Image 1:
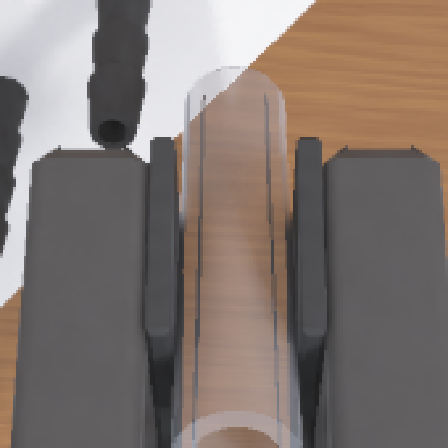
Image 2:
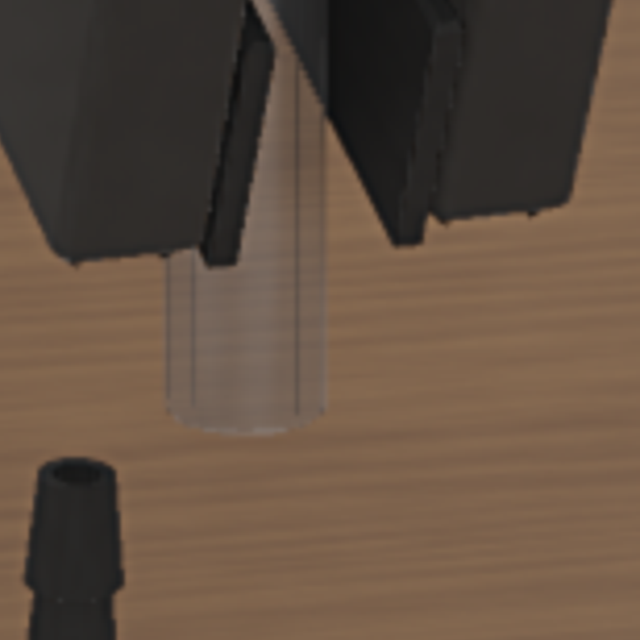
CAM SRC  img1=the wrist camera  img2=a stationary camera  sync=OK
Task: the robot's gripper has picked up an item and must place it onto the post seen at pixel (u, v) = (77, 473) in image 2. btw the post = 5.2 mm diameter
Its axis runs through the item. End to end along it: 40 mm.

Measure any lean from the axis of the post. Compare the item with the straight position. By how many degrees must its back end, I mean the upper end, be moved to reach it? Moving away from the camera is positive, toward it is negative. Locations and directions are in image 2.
-6°
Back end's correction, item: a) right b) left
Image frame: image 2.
a
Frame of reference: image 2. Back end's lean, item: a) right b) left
b
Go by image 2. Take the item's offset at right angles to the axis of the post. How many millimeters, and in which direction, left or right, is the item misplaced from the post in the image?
9 mm, right
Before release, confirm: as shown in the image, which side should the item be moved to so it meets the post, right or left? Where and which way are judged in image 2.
Left
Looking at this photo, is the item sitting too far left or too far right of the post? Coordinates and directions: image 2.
It's sitting too far right.
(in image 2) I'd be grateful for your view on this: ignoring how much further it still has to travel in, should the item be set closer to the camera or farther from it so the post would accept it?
closer
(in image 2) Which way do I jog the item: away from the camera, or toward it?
toward
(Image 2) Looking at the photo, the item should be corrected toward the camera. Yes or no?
Yes
